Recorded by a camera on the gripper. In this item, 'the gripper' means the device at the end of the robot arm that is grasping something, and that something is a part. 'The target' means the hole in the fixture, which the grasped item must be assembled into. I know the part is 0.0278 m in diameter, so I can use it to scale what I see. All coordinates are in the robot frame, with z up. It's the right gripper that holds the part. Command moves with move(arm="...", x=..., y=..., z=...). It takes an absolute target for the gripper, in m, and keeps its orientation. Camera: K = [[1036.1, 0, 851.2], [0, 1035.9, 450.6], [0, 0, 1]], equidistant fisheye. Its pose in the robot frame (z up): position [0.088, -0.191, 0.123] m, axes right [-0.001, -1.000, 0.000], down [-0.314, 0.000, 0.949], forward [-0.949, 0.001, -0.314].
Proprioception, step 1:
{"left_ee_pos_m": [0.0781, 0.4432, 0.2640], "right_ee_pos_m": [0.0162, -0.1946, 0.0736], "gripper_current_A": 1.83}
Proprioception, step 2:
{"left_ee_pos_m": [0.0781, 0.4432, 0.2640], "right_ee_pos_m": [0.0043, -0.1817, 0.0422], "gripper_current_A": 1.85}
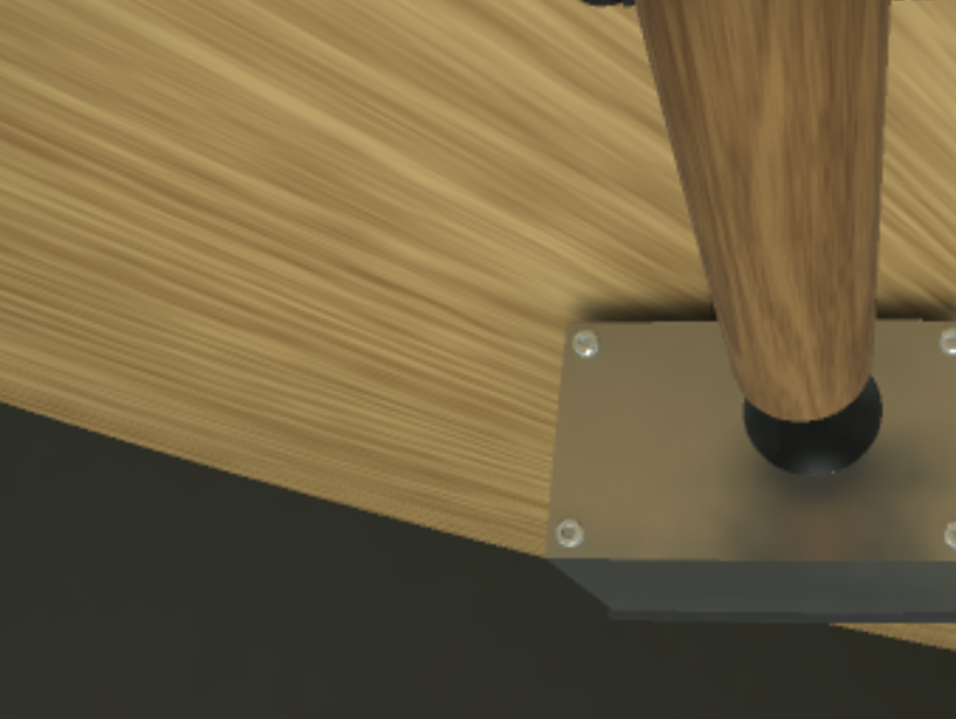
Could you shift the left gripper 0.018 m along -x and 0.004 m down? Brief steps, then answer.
Now at [0.0781, 0.4432, 0.2640]
Move by [-0.0180, 0.0000, -0.0040]
x: 0.0781 - 0.0180 = 0.0601
y: 0.4432 + 0.0000 = 0.4432
z: 0.2640 - 0.0040 = 0.2600
Answer: move(arm="left", x=0.0601, y=0.4432, z=0.2600)
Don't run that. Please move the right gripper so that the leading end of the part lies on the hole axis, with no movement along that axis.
move(arm="right", x=0.0043, y=-0.1828, z=0.0421)
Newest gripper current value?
1.85 A
